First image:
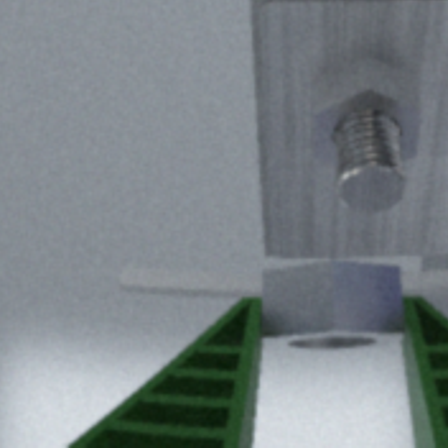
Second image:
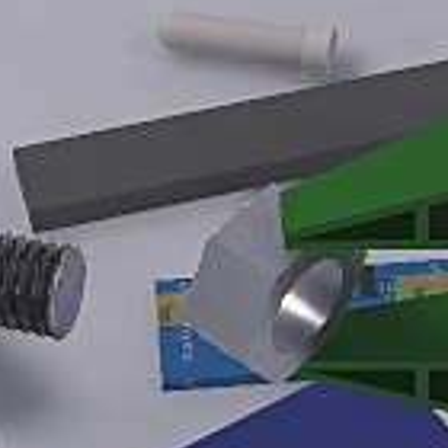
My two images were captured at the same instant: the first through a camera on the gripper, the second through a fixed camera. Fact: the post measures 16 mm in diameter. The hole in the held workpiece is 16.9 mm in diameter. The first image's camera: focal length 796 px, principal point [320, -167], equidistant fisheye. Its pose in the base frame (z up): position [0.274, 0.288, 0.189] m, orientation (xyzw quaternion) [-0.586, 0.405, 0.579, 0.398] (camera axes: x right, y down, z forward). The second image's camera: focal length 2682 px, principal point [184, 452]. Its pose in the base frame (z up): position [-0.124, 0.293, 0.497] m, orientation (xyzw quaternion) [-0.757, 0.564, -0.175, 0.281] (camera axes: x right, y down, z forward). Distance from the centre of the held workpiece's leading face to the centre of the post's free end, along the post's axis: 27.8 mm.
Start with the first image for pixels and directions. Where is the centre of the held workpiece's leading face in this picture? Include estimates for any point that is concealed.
[330, 276]
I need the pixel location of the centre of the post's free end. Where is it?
[372, 191]
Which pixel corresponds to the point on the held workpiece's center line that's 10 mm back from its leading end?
[331, 325]
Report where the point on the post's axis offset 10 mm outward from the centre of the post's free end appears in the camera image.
[375, 224]
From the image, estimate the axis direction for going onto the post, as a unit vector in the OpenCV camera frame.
[-0.01, -0.36, 0.93]
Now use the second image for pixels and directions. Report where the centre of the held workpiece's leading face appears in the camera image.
[241, 264]
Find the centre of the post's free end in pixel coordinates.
[70, 294]
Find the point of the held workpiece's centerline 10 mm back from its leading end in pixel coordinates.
[289, 295]
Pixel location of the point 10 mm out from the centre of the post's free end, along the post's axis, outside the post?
[129, 306]
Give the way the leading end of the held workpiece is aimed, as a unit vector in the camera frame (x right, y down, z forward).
[-0.74, -0.51, 0.43]
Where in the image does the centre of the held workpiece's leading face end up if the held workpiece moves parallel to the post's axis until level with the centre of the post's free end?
[74, 231]
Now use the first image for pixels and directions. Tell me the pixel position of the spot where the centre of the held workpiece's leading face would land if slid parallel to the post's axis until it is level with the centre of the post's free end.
[327, 178]
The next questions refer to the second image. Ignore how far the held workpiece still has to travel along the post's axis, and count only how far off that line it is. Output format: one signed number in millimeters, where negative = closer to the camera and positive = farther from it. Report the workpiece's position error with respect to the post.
-4.7
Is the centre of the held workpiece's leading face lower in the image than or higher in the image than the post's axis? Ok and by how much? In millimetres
Higher, 10.0 mm
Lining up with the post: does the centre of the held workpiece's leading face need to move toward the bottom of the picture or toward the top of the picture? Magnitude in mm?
Down, 10.0 mm
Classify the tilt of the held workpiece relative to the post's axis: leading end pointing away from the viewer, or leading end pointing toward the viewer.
Away
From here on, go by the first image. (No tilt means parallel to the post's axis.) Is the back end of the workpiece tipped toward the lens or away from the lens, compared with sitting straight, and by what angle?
Away from the lens, 24°
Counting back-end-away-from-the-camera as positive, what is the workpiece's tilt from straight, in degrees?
24 degrees
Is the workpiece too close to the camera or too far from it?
Too close
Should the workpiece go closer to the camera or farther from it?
Farther
